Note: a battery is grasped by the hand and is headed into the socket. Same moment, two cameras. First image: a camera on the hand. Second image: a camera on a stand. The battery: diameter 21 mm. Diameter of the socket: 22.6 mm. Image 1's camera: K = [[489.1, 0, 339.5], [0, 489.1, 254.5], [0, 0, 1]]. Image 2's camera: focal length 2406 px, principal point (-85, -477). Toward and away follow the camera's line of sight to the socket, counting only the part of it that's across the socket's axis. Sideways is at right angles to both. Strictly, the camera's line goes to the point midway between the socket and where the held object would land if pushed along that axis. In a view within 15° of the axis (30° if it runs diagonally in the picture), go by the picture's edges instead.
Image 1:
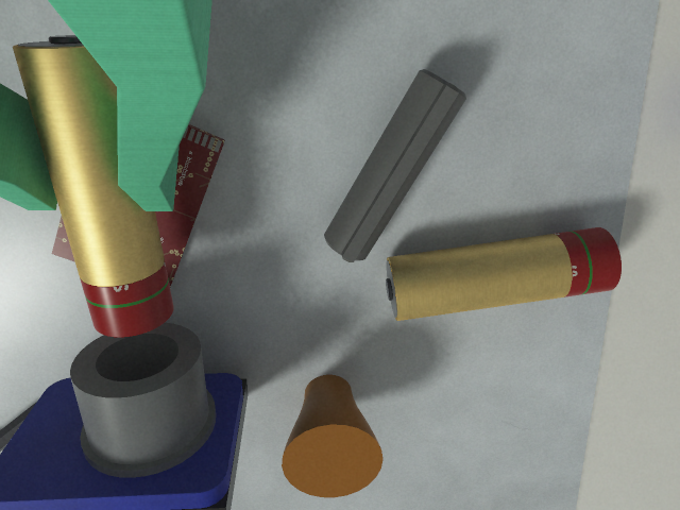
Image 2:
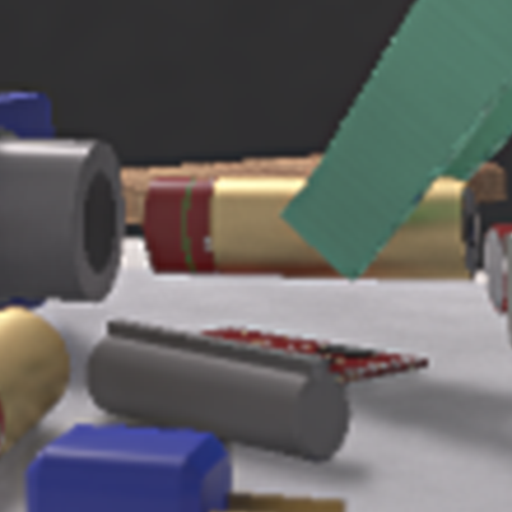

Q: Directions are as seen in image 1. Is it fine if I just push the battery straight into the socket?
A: Not yet. Tilt the battery's rear end 2° right, pivoting on its tip. Shift the battery 1.2 mm left. Then slide it straight in.
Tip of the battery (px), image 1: (134, 315)
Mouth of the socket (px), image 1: (138, 355)
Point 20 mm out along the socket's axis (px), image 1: (126, 296)
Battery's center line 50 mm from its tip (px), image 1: (91, 136)
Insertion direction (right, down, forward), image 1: [-0.02, 0.90, 0.43]
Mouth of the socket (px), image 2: (99, 222)
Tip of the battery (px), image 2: (155, 226)
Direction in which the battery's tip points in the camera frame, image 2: [-0.92, 0.09, 0.37]
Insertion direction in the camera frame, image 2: [-0.91, 0.07, 0.40]
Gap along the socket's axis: 13.8 mm
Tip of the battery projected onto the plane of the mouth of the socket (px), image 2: (97, 222)
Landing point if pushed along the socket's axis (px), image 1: (142, 355)
